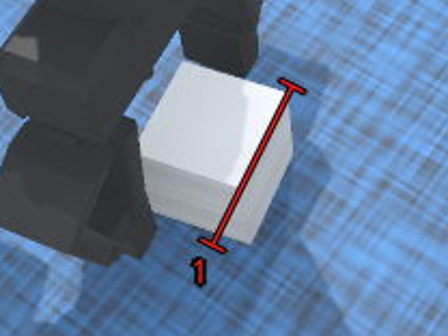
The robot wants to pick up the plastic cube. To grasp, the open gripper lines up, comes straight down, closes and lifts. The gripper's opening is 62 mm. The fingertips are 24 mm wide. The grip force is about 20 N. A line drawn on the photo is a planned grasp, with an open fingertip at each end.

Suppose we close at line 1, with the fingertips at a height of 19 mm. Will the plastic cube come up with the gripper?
Yes
